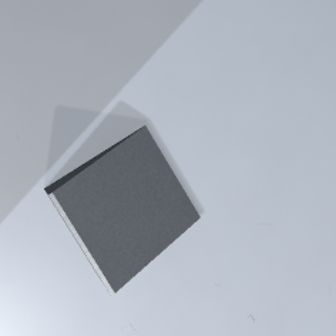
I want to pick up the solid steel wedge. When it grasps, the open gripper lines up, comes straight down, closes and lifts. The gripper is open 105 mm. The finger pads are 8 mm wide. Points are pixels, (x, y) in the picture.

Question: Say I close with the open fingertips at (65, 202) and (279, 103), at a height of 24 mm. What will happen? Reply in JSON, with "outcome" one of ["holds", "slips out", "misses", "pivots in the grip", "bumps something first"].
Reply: {"outcome": "bumps something first"}
